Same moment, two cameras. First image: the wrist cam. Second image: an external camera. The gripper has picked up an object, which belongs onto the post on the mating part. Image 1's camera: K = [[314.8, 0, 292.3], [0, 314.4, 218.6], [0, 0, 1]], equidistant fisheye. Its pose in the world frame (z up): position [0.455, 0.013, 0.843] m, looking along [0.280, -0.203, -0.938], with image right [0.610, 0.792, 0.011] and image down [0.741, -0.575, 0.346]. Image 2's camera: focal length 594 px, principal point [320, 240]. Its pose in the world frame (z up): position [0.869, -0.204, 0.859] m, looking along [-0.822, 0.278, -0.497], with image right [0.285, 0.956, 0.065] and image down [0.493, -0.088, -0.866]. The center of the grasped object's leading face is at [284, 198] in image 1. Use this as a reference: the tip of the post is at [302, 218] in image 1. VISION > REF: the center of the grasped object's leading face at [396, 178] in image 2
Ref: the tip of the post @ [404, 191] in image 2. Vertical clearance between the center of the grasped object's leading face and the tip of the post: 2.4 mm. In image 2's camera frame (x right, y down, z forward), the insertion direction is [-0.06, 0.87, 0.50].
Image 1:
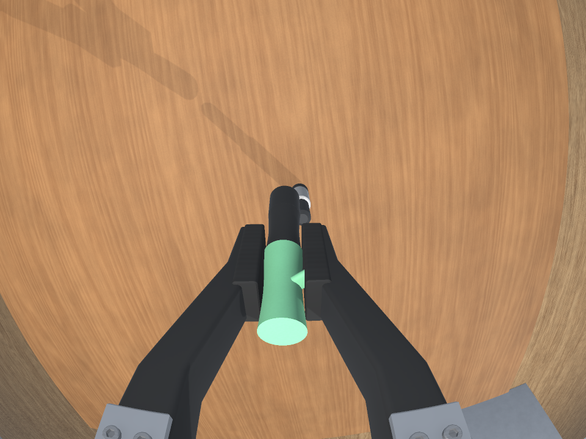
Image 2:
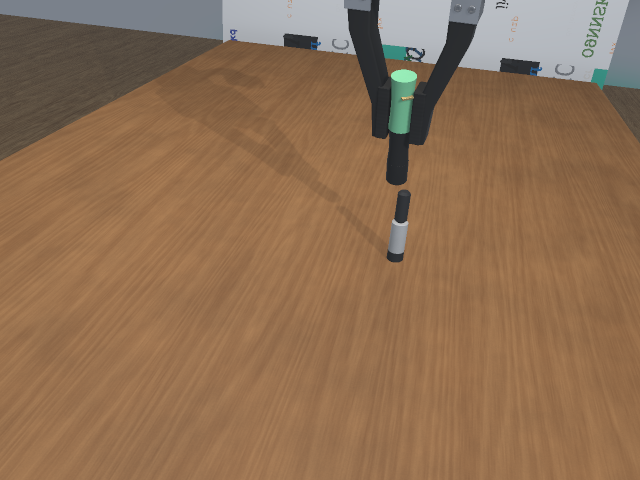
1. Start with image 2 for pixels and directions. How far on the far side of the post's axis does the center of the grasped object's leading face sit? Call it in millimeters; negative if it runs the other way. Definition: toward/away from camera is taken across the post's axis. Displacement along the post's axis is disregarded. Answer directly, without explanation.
15
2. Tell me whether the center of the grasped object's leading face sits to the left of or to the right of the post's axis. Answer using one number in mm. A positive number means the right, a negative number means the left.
-7
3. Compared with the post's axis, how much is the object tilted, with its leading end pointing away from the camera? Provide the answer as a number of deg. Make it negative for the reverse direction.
15
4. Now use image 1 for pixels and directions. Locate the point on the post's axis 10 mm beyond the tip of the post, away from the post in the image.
[303, 225]
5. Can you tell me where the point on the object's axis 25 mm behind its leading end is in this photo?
[284, 225]
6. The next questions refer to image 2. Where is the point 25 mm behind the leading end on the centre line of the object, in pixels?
[398, 151]
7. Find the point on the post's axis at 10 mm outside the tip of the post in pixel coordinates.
[406, 178]
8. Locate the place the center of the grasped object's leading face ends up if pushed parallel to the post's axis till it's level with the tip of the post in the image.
[396, 181]
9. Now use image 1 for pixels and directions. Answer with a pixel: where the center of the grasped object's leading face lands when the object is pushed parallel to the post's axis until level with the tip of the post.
[284, 196]
